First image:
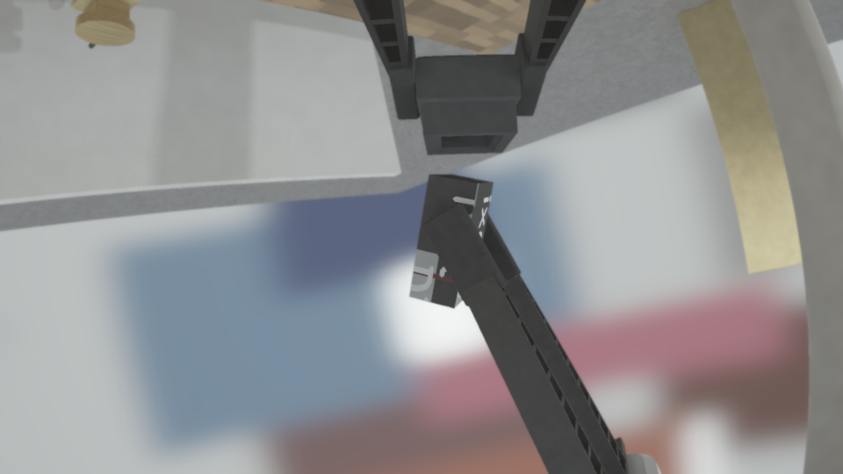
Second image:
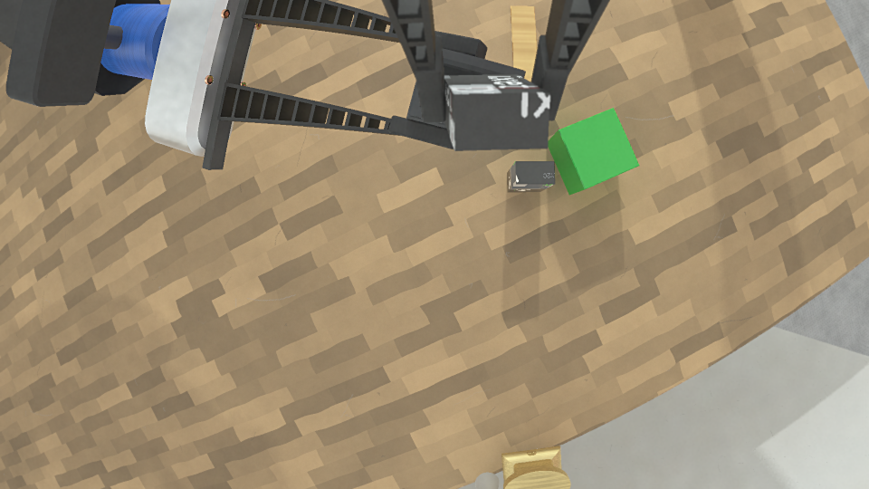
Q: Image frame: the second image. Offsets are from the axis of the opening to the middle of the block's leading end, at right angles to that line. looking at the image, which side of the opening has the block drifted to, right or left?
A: right
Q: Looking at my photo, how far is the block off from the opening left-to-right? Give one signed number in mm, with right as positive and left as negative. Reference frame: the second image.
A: +5 mm
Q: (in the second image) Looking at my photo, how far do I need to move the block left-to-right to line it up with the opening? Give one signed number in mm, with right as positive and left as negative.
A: -5 mm
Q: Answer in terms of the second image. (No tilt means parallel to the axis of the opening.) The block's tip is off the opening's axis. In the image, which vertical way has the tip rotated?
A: Up
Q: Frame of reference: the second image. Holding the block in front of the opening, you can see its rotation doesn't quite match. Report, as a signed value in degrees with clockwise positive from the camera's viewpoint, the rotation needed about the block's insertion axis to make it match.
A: +16.4 degrees
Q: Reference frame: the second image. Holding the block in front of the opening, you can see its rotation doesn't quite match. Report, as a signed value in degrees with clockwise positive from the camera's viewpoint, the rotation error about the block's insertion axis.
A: -16.4 degrees
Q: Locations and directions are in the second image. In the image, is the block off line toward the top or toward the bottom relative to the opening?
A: Toward the bottom
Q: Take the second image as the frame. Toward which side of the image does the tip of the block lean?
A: Left
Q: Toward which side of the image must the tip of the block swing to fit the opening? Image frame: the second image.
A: Right
